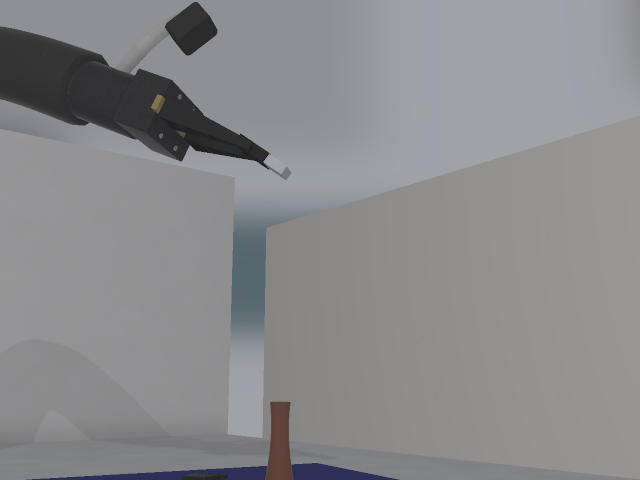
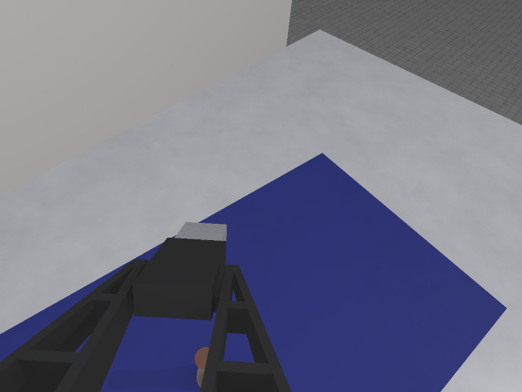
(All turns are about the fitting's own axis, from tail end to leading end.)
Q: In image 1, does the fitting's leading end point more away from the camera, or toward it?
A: Toward

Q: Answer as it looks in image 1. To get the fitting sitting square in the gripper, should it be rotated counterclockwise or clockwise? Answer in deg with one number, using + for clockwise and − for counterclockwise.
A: 0
